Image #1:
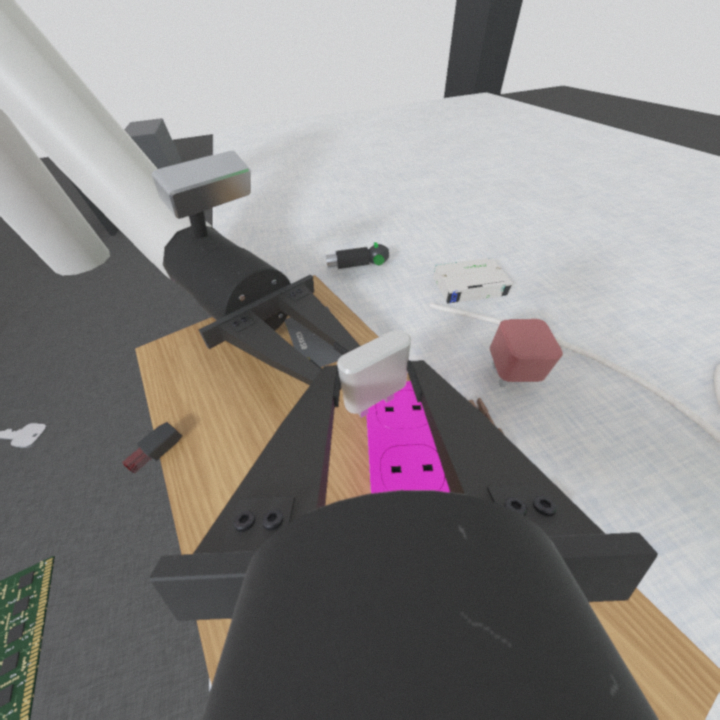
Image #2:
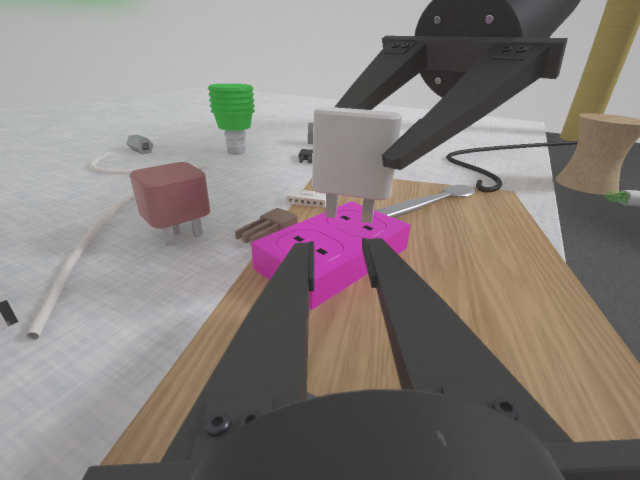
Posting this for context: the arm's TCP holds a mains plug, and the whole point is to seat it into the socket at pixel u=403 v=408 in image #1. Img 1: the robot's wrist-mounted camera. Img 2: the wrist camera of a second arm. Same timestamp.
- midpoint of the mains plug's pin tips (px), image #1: (376, 406)
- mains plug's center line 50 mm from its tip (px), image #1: (375, 362)
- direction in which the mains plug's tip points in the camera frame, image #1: [0.05, 0.64, 0.77]
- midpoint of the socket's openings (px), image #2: (309, 244)
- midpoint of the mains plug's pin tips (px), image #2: (348, 219)
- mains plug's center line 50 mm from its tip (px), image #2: (355, 135)
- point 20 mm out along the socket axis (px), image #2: (310, 217)
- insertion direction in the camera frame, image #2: [-0.03, 0.87, 0.49]
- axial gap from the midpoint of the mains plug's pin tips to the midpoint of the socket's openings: 23.6 mm
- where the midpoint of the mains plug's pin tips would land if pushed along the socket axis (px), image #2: (346, 252)
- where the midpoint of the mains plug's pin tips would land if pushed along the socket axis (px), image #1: (376, 422)
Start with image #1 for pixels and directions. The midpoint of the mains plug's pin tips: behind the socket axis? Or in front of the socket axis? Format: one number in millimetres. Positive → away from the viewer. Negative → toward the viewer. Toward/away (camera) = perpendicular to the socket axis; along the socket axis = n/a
-14.0
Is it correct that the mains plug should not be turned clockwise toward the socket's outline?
No
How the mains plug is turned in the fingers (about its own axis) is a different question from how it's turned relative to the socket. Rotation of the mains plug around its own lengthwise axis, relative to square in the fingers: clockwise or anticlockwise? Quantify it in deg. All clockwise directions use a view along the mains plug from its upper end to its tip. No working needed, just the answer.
anticlockwise, 30°
